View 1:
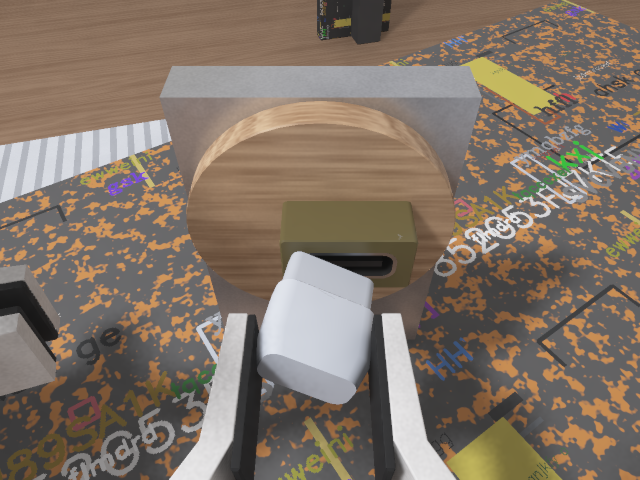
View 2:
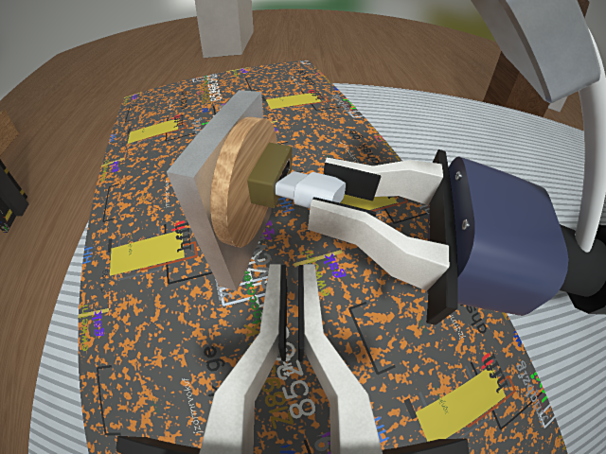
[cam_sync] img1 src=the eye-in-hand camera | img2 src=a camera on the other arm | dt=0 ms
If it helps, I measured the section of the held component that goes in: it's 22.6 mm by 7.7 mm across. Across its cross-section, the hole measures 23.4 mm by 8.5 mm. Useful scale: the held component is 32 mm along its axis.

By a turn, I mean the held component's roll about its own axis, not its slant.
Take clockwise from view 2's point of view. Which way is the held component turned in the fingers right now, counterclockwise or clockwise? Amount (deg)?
21 degrees clockwise
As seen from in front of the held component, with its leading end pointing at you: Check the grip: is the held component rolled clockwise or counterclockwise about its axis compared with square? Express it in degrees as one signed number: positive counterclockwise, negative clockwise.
21
